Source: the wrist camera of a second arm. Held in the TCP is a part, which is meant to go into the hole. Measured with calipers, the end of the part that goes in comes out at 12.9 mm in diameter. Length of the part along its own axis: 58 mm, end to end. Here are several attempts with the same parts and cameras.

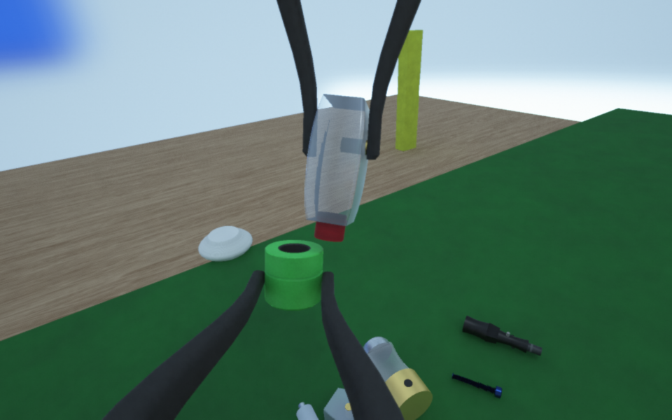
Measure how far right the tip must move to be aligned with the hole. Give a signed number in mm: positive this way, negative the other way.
-14.8

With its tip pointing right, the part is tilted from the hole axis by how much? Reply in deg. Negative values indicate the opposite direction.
-6

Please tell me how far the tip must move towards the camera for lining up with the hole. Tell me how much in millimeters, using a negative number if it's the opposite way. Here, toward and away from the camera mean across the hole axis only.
-2.3
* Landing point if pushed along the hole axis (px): [328, 250]

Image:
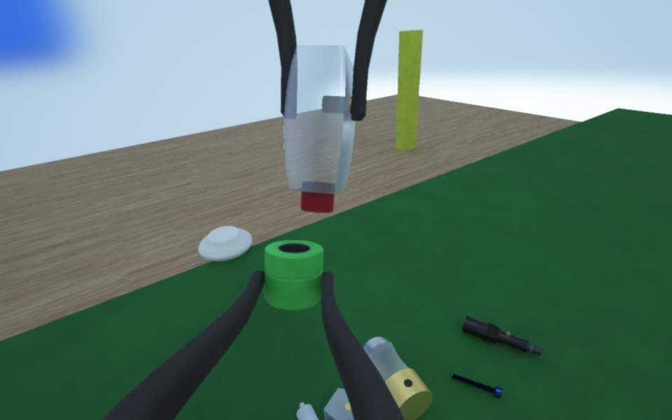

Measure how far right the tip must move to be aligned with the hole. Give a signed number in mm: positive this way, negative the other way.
-8.9

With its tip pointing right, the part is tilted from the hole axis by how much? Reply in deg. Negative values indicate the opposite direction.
-2

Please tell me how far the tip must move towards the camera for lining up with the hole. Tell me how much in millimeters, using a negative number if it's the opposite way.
-13.0
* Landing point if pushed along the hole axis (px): [315, 258]

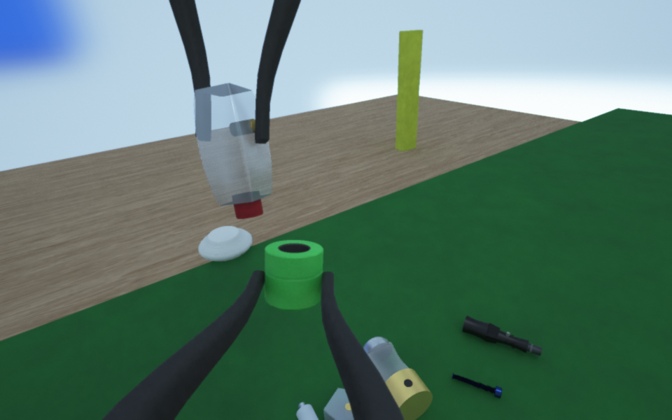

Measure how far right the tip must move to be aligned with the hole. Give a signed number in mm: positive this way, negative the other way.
20.0

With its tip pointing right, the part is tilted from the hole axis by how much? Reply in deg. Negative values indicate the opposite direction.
11

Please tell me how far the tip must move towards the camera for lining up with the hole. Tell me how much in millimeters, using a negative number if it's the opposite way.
19.5
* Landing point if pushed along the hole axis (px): [250, 236]

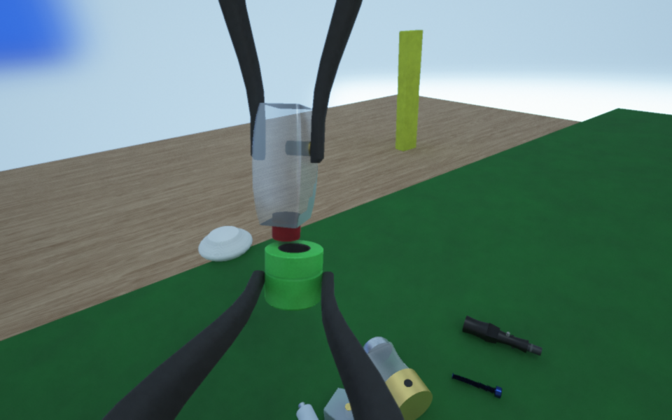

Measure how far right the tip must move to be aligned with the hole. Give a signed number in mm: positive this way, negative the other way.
3.7

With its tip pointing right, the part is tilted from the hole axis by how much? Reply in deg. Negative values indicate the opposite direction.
0

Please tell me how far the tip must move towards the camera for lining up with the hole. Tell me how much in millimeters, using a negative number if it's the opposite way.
8.2
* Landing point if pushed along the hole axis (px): [286, 242]

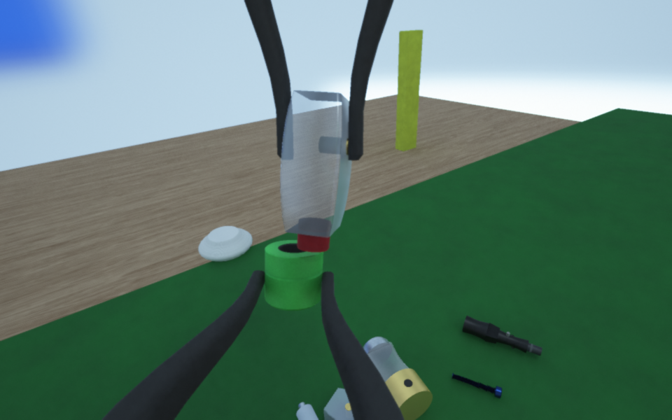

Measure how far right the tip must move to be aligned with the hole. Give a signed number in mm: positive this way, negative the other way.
-7.7

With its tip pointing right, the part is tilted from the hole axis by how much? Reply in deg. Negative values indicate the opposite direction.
-2

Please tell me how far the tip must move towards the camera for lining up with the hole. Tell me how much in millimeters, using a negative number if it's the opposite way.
-13.6
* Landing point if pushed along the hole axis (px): [312, 258]

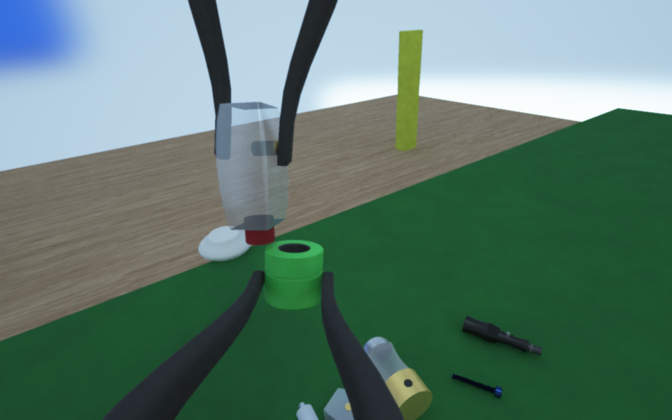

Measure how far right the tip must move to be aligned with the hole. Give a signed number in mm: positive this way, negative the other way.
14.8

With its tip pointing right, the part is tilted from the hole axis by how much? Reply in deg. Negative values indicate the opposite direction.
4

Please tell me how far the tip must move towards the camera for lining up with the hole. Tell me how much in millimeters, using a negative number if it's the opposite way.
5.2
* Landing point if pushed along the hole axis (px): [260, 244]
